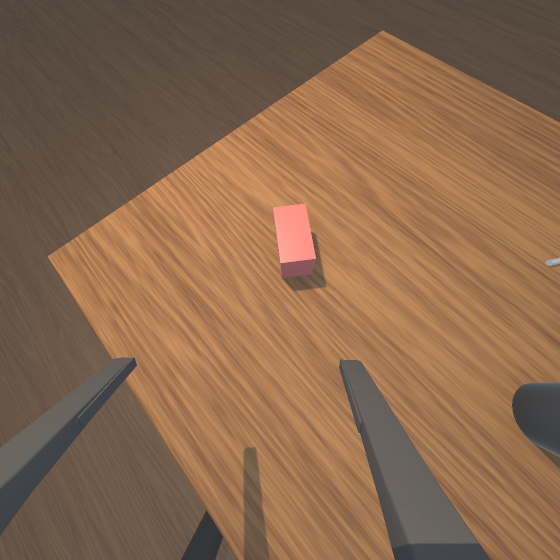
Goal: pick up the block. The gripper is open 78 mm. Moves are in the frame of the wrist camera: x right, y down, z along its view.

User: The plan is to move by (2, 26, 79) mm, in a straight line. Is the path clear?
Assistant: Yes.
